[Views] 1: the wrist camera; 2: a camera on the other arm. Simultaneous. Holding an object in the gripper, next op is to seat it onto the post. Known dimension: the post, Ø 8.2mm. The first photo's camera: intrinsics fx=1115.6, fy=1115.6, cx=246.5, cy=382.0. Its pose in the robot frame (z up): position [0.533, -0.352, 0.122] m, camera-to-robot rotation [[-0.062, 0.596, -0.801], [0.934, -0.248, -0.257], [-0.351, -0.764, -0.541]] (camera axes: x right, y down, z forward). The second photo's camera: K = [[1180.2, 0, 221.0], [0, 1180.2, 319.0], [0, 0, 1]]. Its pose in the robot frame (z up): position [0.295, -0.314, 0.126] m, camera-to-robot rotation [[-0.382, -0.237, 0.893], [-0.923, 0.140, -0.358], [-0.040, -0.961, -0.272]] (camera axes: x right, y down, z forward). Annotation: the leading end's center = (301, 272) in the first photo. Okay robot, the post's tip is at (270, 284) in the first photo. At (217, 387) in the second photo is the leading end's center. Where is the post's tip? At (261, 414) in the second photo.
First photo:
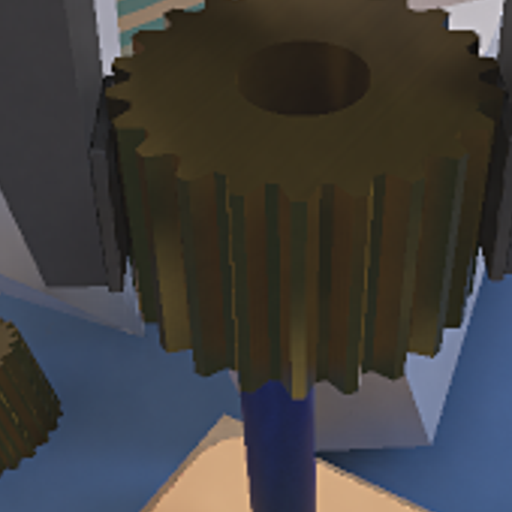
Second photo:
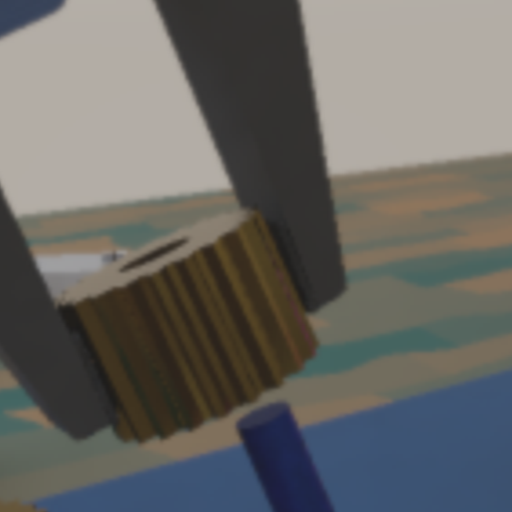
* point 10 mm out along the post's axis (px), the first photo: (266, 205)
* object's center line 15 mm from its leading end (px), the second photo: (172, 293)
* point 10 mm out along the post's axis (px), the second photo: (234, 350)
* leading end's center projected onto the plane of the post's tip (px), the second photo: (231, 421)
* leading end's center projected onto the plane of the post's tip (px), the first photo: (303, 313)

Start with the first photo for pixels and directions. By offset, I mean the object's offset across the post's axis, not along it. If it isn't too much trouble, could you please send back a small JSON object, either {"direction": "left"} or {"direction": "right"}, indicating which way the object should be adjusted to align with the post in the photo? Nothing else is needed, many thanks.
{"direction": "left"}

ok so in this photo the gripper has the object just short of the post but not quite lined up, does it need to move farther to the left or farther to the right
farther to the left

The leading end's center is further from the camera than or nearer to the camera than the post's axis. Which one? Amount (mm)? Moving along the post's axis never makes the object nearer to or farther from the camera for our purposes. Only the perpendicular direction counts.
4.4 mm nearer

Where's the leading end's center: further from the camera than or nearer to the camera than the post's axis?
nearer

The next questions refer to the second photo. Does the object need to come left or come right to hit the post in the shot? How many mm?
Right, 4.3 mm

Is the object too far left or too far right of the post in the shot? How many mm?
Left, 4.3 mm
